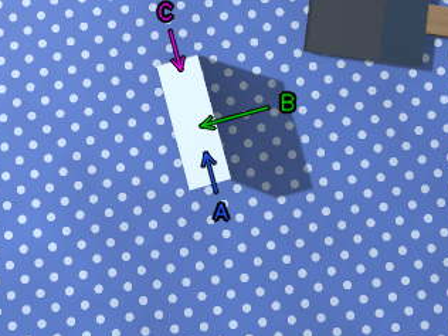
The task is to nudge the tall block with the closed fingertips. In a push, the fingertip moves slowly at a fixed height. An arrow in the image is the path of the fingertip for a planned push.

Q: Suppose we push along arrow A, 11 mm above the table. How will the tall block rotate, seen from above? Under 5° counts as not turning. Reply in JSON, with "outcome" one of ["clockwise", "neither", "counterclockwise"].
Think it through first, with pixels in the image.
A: The push goes from (216, 192) to (205, 153).
In the image, it goes mostly up.
The center of mass is at (193, 115).
The push's line passes through the center of mass.
Pushing up, through the center of mass, slides it with almost no turn.
Answer: {"outcome": "neither"}
